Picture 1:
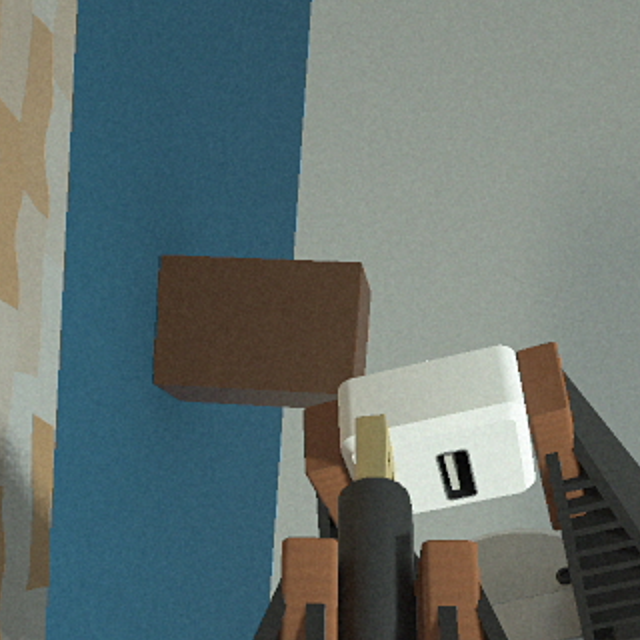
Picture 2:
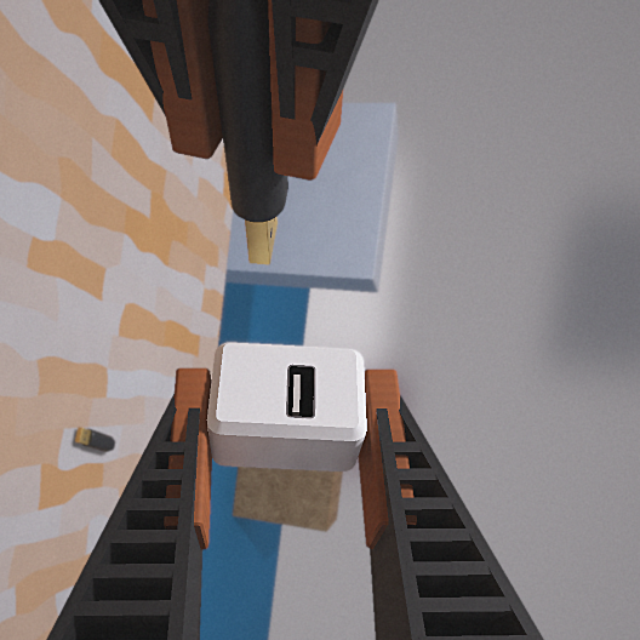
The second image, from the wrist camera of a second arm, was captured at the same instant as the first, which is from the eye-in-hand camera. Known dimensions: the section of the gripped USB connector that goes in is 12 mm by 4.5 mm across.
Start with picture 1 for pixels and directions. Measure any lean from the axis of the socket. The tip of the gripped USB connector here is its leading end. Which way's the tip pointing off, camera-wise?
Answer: Toward the camera.
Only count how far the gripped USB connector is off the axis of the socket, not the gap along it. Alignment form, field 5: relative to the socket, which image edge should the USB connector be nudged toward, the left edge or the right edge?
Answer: Right edge
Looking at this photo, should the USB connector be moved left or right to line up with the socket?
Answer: It should be moved right.
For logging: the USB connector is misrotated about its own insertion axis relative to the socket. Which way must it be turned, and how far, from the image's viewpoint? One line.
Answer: counterclockwise 5 degrees
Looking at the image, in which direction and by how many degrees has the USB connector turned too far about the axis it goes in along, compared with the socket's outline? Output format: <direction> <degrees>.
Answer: clockwise 5
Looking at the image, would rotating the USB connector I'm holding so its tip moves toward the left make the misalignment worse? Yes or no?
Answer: No
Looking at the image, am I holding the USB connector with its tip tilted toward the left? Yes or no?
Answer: No
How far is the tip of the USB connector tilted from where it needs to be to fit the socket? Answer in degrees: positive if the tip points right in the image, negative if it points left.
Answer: +3°
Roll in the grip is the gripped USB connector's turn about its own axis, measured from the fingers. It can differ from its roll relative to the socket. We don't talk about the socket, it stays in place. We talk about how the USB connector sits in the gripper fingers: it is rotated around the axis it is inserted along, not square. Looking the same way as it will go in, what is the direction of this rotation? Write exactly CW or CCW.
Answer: CCW
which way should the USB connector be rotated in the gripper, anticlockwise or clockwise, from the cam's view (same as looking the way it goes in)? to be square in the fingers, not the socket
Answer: clockwise
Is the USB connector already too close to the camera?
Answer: Yes
